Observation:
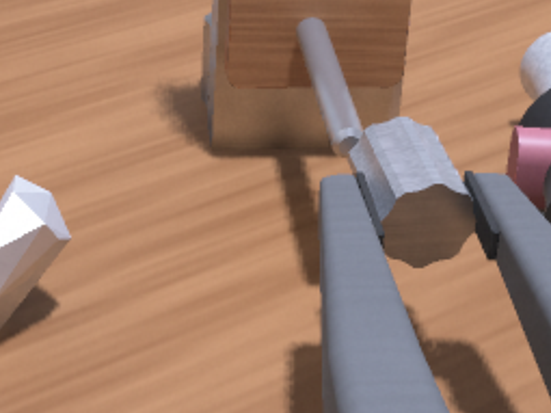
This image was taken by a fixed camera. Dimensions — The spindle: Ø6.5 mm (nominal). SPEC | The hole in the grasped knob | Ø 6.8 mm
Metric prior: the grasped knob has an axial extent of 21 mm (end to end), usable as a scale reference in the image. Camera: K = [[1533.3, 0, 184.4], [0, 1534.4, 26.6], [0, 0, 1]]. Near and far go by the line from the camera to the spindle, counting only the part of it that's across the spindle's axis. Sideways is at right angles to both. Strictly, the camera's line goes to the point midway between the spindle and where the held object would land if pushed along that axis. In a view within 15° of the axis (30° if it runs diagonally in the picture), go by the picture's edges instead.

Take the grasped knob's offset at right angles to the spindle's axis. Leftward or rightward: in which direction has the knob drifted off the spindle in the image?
Rightward
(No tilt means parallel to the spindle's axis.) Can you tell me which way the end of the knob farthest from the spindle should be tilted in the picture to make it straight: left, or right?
Left
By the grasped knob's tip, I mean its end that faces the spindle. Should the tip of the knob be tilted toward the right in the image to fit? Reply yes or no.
yes
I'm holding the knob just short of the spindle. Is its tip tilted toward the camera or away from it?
Toward the camera.
